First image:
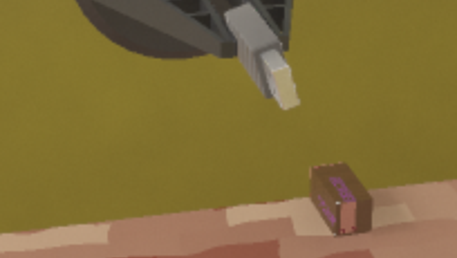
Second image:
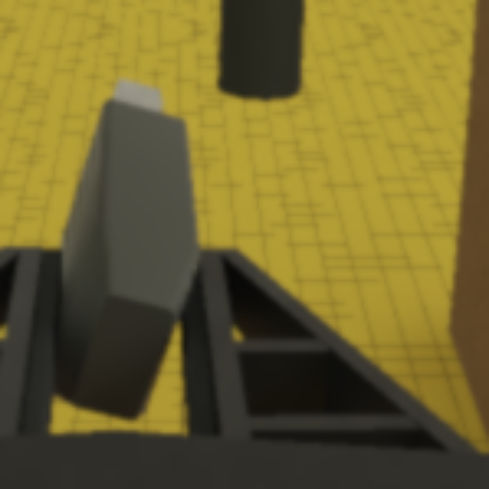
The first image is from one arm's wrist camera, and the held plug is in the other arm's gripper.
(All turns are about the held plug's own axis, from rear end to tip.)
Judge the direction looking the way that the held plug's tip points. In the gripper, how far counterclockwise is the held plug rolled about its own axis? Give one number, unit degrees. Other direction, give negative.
-16
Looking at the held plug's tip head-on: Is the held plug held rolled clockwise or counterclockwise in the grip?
counterclockwise
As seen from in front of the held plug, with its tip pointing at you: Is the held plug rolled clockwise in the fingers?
no
